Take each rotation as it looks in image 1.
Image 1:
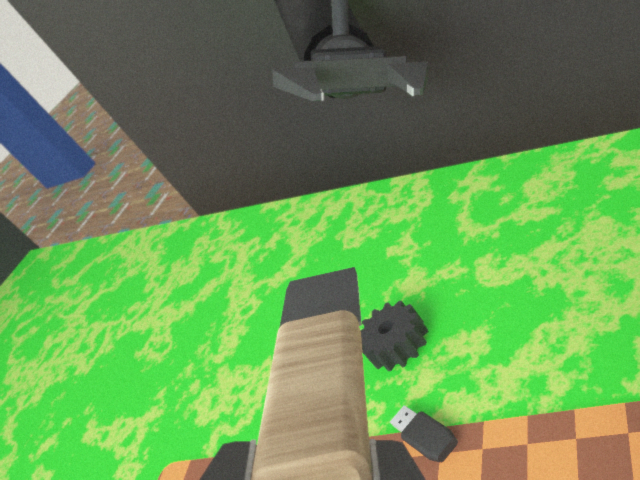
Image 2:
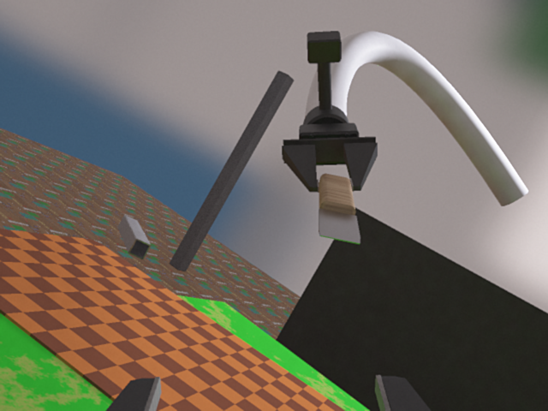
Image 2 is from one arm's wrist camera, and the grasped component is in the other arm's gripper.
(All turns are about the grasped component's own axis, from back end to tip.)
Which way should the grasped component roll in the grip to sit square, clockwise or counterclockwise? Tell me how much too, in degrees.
Clockwise, 13 deg

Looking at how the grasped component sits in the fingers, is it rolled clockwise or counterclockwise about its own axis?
Counterclockwise

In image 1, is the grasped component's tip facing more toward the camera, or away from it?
Away
